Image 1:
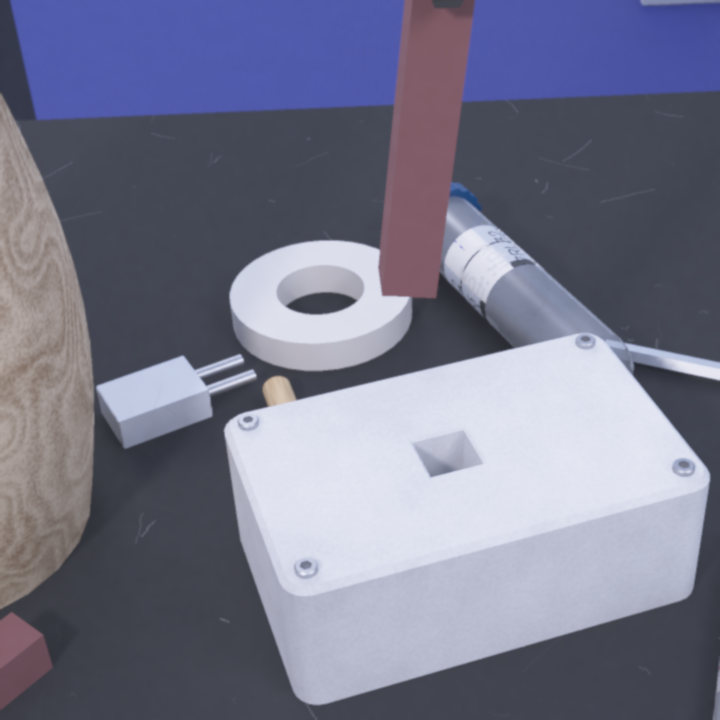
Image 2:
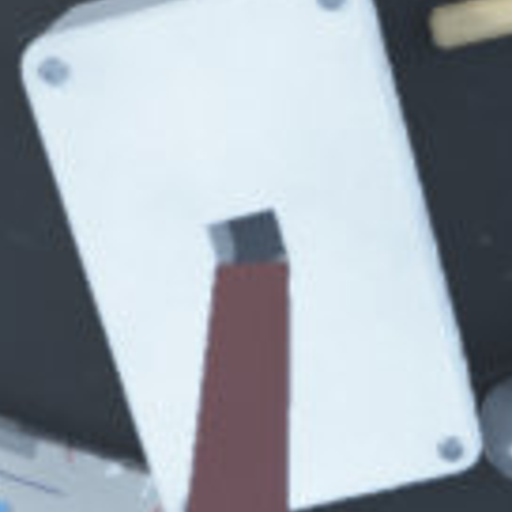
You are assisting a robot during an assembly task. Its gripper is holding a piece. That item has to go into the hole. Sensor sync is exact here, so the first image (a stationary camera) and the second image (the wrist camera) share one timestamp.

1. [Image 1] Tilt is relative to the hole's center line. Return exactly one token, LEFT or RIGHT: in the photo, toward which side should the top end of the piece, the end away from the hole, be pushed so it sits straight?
LEFT
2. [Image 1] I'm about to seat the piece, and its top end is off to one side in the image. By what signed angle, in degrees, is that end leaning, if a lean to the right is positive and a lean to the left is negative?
7°
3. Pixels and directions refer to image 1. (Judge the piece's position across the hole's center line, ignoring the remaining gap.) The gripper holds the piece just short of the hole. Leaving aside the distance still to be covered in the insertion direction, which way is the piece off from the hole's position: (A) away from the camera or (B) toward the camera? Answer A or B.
A
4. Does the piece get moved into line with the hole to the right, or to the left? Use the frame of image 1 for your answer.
right
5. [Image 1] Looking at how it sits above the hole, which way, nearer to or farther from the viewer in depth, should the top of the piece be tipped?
Toward the viewer
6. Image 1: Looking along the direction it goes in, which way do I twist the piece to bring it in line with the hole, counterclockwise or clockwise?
Twist it 14° counterclockwise.
